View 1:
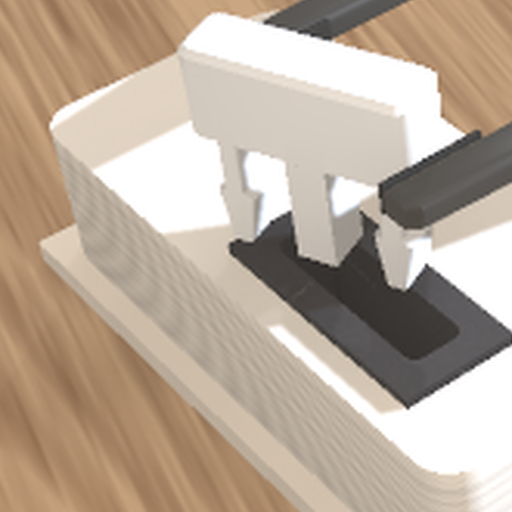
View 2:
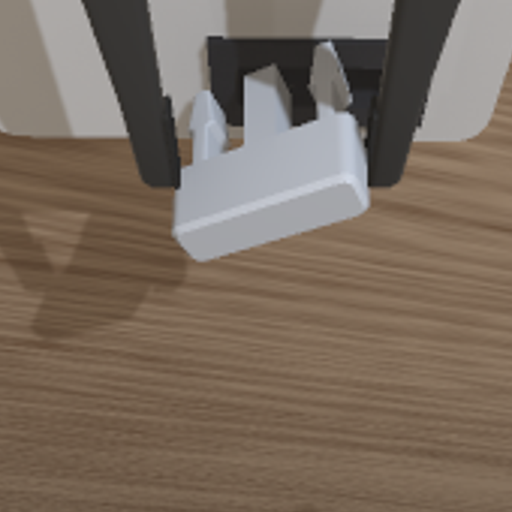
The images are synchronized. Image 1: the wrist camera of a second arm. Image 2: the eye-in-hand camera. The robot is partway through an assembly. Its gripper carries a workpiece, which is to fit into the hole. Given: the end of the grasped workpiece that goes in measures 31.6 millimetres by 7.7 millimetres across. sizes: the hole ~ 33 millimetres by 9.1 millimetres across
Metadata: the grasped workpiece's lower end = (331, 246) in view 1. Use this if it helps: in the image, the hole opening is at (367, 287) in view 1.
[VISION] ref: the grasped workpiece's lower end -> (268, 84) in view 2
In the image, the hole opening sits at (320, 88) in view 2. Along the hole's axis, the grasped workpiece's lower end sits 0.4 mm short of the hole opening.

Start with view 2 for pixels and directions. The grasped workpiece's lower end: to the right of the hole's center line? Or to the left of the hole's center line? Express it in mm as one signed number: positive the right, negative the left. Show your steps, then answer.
Leading end at (268, 84), hole at (320, 88)
Gap along the axis ≈ 0.4 mm
Pushed straight in, it lands at (268, 82)
Its miss has a component of 51.9 px to the left
Scale that way ≈ 5.16 px/mm
Offset = 51.9 / 5.16 = 10.1 mm
Answer: -10.1

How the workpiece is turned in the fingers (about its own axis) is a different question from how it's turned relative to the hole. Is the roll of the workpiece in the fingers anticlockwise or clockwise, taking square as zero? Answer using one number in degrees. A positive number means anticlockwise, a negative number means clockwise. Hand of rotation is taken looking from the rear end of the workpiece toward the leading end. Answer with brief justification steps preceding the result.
Across its leading end, its midline runs from (203, 108) to (337, 57)
Square in the fingers, that would run from (194, 84) to (341, 84)
So it's rolled about 24° anticlockwise
Answer: 24

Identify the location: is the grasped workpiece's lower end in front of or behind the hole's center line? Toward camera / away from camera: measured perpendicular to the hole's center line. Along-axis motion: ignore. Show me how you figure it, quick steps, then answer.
View 2: leading end at (268, 84), hole at (320, 88)
View 1: leading end at (331, 246), hole at (367, 287)
Let g be the gap along the axis, d the offset away from view 2's camera, and s the offset to the right in view 2
s ≈ -10.1 mm
In view 2 it looks -1.2 mm out along the axis: 0.67 g + 0.75 d + 0.03 s = -1.2
In view 1 it looks 6.4 mm out along the axis: 0.74 g - 0.36 d - 0.56 s = 6.4
Solving: g = 0.3 mm, d = -1.5 mm
Answer: in front

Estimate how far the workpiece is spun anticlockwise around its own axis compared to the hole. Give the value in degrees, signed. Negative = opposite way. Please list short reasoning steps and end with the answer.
Across its leading end, its midline runs from (203, 108) to (337, 57)
Matched to the hole, that would run from (194, 84) to (341, 84)
So it's rolled about 24° anticlockwise
Answer: 24
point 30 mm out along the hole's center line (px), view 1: (343, 116)
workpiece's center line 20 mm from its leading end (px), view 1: (316, 137)
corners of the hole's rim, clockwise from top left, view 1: (273, 245), (324, 217), (465, 332), (413, 363)
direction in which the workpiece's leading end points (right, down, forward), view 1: [0.04, 0.69, 0.72]
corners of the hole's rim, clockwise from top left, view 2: (234, 66), (408, 69), (401, 108), (236, 106)
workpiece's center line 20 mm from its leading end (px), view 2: (267, 165)
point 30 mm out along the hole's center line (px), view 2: (321, 213)
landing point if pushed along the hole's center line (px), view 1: (331, 248)

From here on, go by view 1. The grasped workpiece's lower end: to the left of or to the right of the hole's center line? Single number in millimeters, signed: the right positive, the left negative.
-4.2
